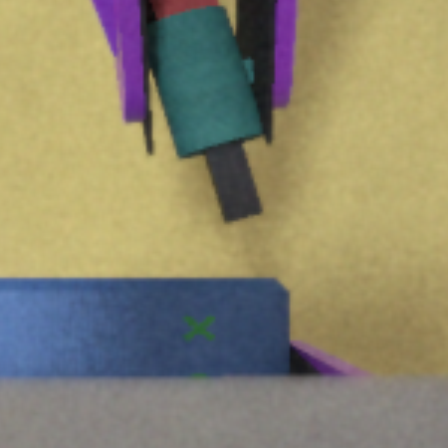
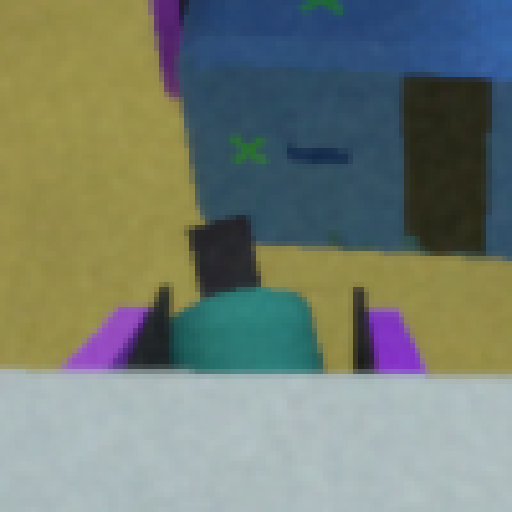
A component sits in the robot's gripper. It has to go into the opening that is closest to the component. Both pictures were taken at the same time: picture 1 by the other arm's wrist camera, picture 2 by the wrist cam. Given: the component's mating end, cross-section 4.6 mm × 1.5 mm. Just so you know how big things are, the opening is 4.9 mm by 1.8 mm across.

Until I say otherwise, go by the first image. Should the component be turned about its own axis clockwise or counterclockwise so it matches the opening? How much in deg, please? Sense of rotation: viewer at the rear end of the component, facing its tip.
Unclear from this view: probably between 30.0° clockwise and 3.0° counterclockwise. A closer look or another angle would help.
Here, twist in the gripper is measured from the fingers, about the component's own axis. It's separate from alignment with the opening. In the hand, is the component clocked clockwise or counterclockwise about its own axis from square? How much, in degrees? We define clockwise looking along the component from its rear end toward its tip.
Unclear from this view: somewhere between 15.0° clockwise and 18.0° counterclockwise. I'd look again from closer, or from another side.
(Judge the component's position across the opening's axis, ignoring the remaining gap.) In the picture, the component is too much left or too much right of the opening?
Too much right
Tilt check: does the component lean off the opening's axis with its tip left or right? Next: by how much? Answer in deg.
16.3° right
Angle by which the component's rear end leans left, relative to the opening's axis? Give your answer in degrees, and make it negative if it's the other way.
16.3
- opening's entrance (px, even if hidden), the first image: (186, 280)
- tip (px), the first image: (244, 218)
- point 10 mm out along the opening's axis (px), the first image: (186, 194)
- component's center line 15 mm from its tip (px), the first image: (206, 96)
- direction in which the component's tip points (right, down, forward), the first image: [0.28, 0.96, -0.02]
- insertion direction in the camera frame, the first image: [0.00, 1.00, -0.01]
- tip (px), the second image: (218, 226)
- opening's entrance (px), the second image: (319, 155)
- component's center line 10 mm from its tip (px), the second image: (239, 337)
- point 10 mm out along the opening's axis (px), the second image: (305, 263)
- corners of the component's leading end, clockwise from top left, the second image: (186, 227), (246, 213), (250, 224), (190, 238)
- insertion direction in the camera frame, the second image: [0.13, -0.80, 0.58]
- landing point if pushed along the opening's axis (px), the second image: (231, 150)
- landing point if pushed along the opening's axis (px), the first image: (244, 280)
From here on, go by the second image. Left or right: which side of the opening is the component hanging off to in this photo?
left
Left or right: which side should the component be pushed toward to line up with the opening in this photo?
right
